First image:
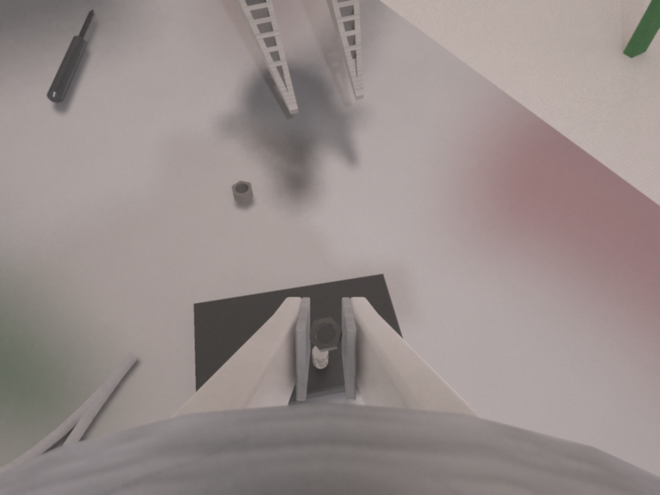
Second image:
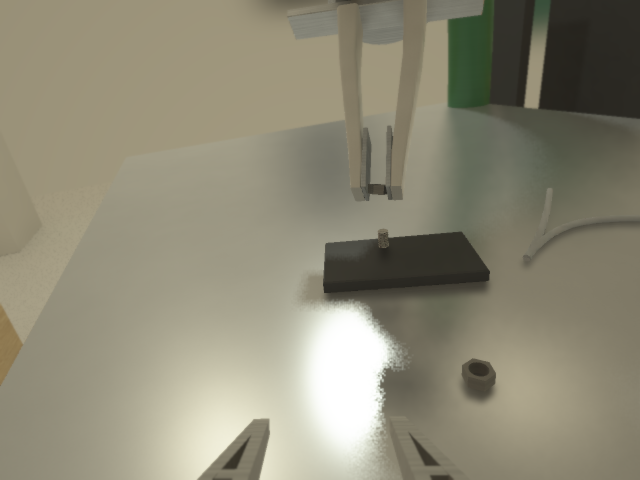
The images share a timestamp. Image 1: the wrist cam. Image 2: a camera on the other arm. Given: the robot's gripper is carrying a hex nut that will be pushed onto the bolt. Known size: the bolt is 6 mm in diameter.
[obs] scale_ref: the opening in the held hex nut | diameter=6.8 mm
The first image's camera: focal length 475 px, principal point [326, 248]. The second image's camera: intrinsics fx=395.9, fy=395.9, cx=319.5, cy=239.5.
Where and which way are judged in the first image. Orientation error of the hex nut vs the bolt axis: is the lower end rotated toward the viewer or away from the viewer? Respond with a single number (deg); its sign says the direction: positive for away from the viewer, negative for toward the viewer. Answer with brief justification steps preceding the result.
If it were straight, the hex nut would be seen about 26° from end-on
It's seen about 12° from end-on
Its back end leans 26 - 12 = 14° toward the viewer, so its lower end points away from the viewer
So: +14
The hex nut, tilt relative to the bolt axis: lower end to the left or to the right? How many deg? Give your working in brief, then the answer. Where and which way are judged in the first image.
Lower end at [326, 336]
10 mm back along its center line: [323, 330]
If it were straight, that would be at [326, 321]
The difference has a component of 3.6 px to the left
At about 3.24 px/mm, that's 3.6 / 3.24 = 1.1 mm
Its back end leans asin(1.1 / 10) = 6° that way, so its lower end points to the right
So: right, 6 deg
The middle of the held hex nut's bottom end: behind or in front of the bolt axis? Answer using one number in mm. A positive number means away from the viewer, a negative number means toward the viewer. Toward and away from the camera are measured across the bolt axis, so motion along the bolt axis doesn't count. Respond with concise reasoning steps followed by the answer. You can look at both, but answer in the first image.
The first image: lower end at [326, 336], bolt at [320, 351]
The second image: lower end at [377, 193], bolt at [382, 230]
Let g be the gap along the axis, d the offset away from the first image's camera, and s the offset to the right in the first image
s ≈ 2.3 mm
In the first image it looks 4.8 mm out along the axis: 0.4 g + 0.91 d - 0.01 s = 4.8
In the second image it looks 20.3 mm out along the axis: 0.91 g - 0.41 d + 0.04 s = 20.3
Solving: g = 20.5 mm, d = -3.7 mm
So: -3.7
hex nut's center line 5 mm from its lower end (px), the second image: [378, 184]
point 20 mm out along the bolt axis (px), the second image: [381, 197]
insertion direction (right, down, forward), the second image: [0.11, 0.90, 0.42]
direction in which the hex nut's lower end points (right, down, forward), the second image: [-0.05, 0.98, 0.21]
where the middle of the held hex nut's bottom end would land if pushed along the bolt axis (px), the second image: [379, 228]
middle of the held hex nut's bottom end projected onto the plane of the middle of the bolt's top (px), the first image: [326, 361]
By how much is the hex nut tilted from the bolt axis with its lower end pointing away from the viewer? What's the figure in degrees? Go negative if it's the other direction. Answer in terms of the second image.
-14
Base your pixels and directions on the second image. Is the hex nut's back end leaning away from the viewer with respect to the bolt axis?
yes
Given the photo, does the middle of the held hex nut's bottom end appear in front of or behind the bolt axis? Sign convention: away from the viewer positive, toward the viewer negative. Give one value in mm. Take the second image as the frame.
+4.0
